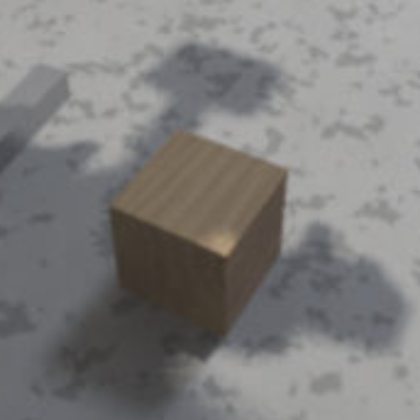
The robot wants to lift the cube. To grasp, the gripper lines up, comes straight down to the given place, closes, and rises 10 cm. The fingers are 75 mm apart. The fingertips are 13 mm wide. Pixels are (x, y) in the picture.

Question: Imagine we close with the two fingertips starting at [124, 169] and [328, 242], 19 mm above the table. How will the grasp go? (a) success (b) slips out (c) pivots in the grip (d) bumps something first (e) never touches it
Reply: a
